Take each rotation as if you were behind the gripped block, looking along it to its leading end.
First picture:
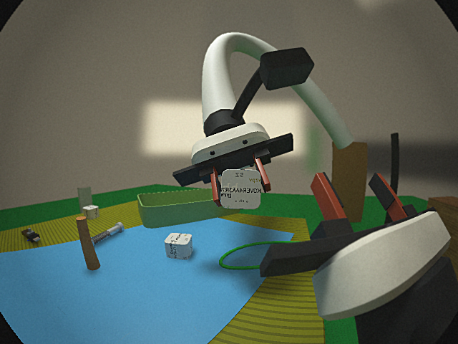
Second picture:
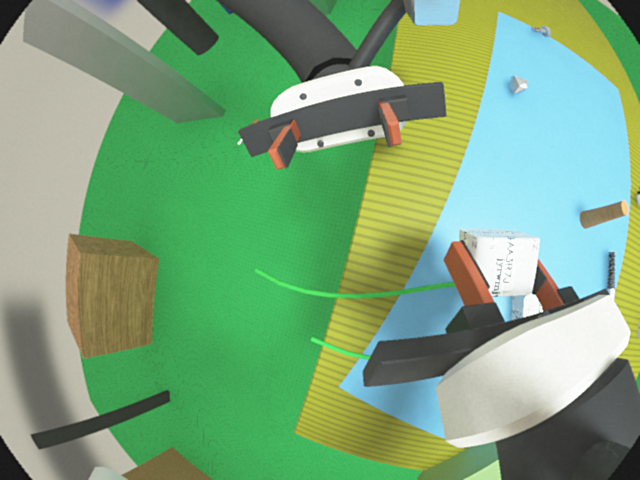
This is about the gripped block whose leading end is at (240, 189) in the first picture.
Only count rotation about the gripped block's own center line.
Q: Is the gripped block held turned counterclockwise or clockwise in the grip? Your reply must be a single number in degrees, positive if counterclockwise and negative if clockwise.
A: +18.8
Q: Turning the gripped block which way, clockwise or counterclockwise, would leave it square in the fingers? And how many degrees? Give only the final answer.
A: clockwise, 18.8°
